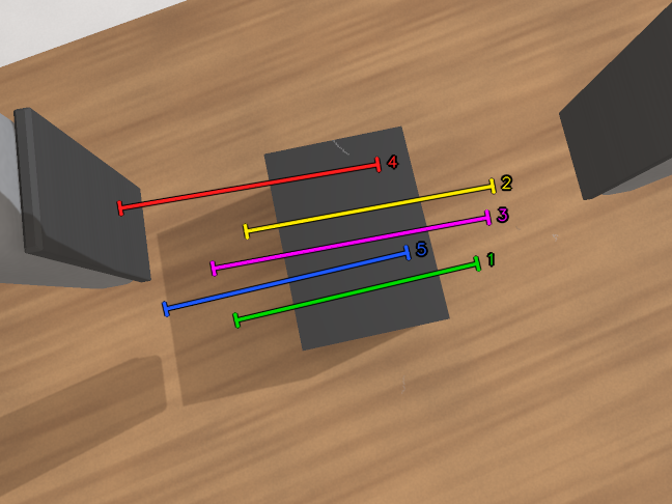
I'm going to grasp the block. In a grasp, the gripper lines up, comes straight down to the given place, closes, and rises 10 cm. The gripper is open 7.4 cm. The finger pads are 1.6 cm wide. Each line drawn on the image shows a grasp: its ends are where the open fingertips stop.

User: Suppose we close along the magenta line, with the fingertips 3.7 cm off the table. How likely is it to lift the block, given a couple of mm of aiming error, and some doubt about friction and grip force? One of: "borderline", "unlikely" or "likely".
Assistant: unlikely
